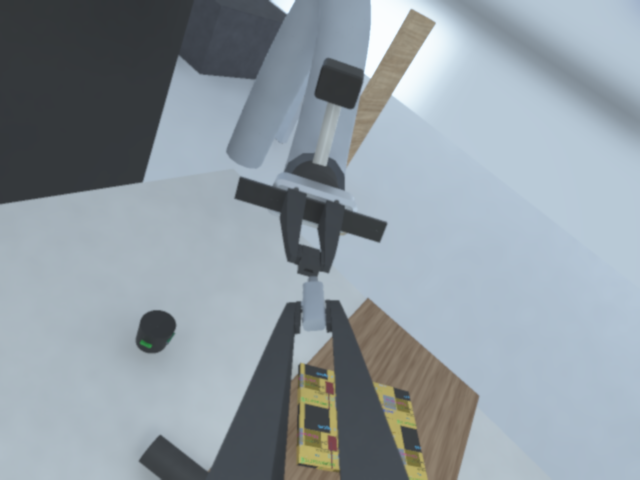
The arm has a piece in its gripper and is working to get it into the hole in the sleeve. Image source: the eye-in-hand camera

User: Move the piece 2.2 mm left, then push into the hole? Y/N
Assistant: No. Turn the piece 20° clockwise, as seen from its tail end. Then make that move, and push it straight in.
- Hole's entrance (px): [308, 270]
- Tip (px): [312, 277]
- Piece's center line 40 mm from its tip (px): [314, 317]
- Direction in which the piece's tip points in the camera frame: [-0.05, -0.36, 0.93]
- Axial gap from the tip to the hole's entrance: 8.2 mm
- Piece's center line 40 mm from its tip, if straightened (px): [311, 317]
